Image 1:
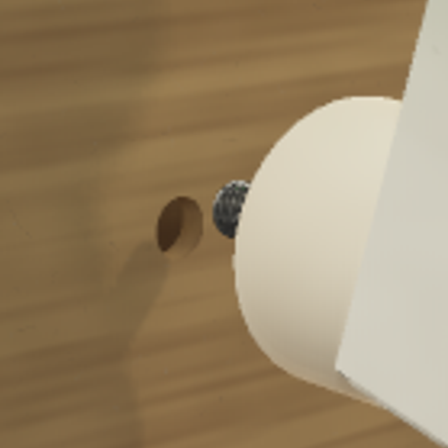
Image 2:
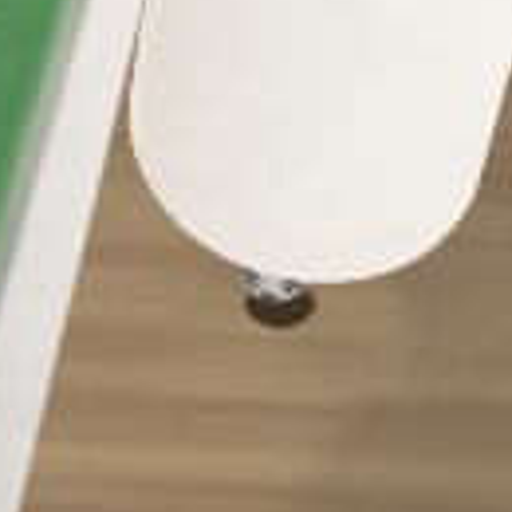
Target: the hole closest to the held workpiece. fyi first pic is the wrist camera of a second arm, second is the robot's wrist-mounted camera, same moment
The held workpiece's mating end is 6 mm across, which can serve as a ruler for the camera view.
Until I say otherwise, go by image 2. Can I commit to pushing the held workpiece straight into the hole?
No. Swing the held workpiece's tail end 7.6° left, pivoting on its tip. Shift the held workpiece 0.6 mm right and 3.2 mm away from the camera. Then slide it straight in.
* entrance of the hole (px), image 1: (180, 228)
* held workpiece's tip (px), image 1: (234, 208)
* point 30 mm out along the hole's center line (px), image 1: (394, 278)
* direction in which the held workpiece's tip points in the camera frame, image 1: [-0.55, -0.25, 0.80]
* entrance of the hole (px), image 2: (280, 292)
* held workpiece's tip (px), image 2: (274, 269)
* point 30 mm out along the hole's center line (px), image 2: (283, 52)
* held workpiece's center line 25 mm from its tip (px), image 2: (320, 65)
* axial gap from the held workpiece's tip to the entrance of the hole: 7.8 mm
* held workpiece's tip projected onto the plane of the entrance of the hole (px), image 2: (273, 327)
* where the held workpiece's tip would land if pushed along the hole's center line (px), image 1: (182, 197)
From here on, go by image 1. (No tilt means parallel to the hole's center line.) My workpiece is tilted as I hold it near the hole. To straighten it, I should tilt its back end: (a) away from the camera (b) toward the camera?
a
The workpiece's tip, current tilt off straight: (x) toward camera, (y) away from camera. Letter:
y
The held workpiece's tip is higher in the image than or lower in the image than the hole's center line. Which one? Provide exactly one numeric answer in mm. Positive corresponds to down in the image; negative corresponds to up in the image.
-3.1
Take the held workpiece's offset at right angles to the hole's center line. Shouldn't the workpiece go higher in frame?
No
